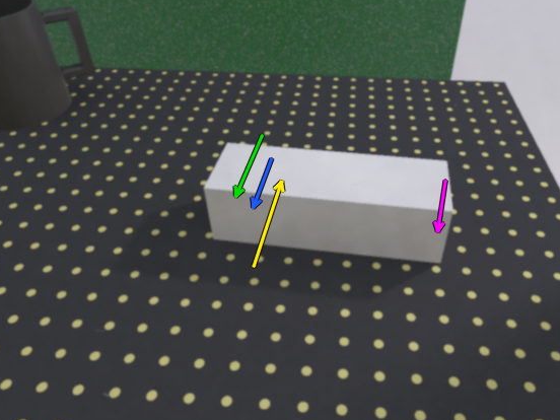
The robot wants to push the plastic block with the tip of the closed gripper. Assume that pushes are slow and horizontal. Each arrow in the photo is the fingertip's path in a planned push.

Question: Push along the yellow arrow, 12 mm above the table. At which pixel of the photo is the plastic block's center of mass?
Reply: (329, 200)

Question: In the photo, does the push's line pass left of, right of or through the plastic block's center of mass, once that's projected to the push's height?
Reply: Left of it

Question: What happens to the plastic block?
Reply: It slides, and turns clockwise by about 40° (seen from above).
